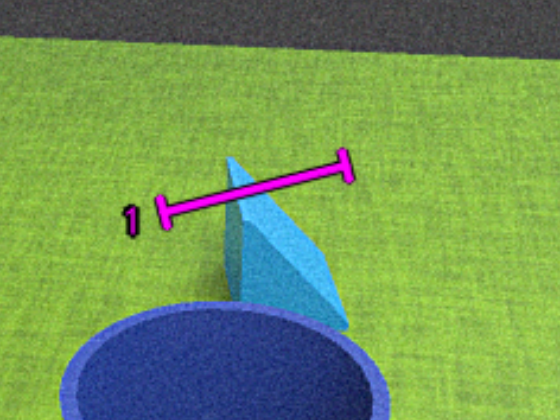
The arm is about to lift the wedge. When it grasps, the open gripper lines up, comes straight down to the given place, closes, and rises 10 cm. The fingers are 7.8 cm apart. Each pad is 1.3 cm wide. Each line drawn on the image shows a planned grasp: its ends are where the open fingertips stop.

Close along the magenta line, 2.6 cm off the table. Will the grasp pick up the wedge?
No.
